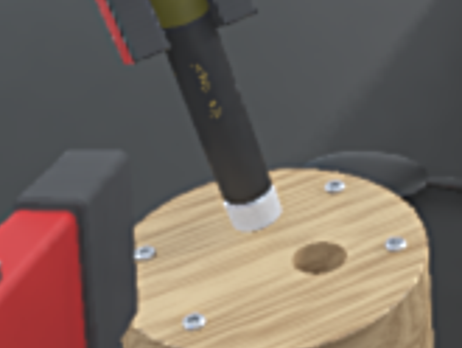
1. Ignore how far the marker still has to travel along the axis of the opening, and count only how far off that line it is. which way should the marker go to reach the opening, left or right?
right

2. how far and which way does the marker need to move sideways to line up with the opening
13.1 mm right

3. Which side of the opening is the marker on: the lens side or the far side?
the far side

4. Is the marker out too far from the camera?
Yes

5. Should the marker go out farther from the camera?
No

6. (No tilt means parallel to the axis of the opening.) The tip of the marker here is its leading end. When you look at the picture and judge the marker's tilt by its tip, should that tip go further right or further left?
The tip should go further left.
